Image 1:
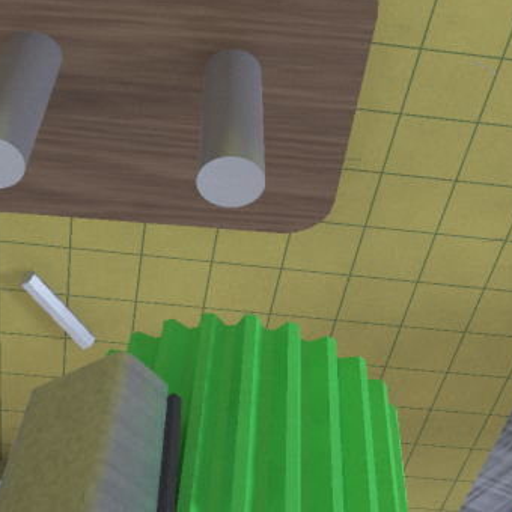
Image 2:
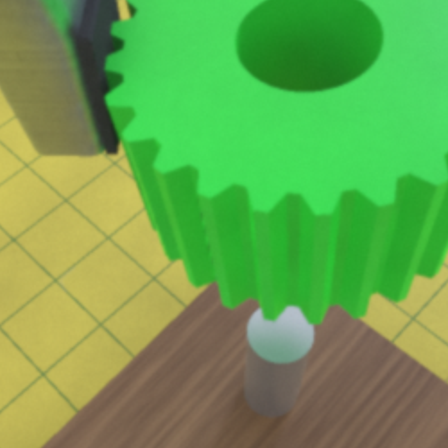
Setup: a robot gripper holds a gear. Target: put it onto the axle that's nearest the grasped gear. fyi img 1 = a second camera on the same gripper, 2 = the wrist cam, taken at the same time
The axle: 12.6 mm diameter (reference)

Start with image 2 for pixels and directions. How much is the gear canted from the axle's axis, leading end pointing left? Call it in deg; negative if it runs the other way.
-4
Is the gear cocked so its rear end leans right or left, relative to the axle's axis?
left
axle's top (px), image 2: [280, 331]
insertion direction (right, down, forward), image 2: [0.04, 0.50, 0.86]
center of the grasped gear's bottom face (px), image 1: [239, 422]
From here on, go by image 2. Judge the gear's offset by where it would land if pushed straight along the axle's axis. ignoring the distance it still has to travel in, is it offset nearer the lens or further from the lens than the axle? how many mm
further from the lens, 1.8 mm
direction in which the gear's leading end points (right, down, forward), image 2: [0.12, 0.47, 0.87]
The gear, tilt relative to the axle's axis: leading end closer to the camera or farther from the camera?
farther
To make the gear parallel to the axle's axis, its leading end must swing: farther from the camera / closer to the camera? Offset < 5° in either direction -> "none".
none
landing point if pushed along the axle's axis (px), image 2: [280, 323]
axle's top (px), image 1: [230, 182]
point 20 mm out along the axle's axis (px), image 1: [229, 273]
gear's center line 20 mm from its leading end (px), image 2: [307, 58]
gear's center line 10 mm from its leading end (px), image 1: [233, 502]
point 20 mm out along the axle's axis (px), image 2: [288, 280]
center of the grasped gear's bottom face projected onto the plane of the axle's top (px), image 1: [239, 178]
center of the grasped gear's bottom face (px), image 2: [304, 177]
